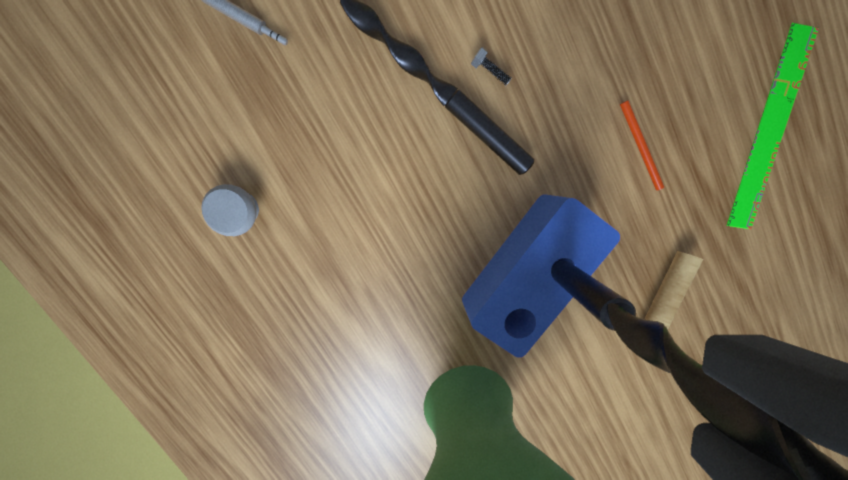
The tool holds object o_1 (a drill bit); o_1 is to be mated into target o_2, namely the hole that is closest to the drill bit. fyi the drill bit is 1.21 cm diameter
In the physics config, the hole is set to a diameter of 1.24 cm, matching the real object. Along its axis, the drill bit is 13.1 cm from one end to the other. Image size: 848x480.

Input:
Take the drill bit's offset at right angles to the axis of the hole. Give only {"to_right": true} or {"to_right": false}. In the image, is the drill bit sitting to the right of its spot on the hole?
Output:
{"to_right": false}
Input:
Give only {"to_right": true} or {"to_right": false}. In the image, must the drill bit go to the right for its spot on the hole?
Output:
{"to_right": true}
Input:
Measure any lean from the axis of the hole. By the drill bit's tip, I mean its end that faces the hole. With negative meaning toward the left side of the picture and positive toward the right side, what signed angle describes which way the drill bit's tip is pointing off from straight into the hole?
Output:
+7°
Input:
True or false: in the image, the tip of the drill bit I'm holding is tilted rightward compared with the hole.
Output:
True
